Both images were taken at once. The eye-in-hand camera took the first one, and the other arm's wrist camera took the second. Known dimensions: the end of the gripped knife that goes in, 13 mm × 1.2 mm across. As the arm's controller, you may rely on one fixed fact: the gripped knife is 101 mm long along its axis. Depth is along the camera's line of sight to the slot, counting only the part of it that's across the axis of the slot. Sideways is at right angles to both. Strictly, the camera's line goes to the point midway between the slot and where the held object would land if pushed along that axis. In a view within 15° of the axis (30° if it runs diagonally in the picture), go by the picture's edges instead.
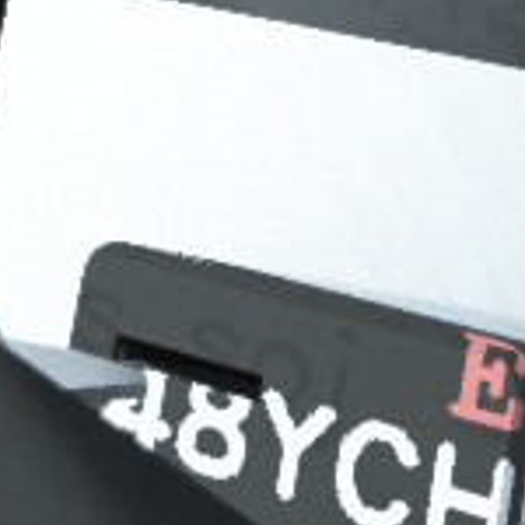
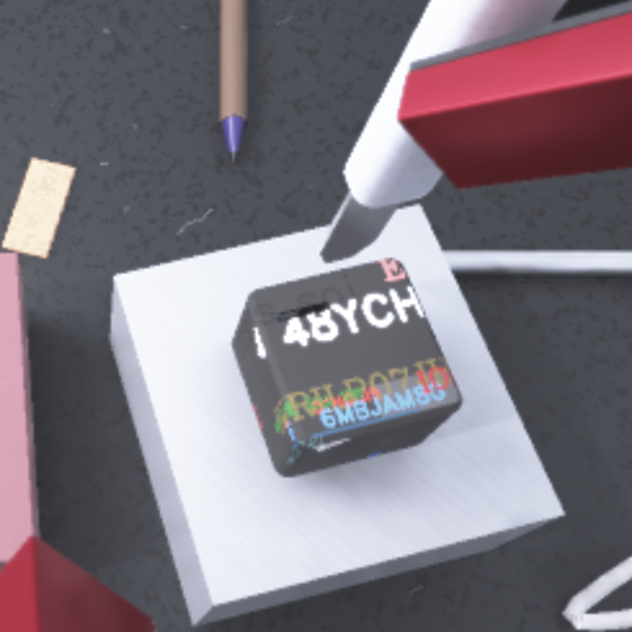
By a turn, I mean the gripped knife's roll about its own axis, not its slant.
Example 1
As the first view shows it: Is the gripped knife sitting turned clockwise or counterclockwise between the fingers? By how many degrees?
32° counterclockwise
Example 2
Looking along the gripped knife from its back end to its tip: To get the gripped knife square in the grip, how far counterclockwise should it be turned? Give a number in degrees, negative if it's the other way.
-32
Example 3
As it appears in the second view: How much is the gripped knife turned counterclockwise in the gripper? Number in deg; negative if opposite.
32
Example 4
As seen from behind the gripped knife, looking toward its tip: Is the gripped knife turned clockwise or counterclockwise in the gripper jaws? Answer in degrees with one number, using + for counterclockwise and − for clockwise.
32
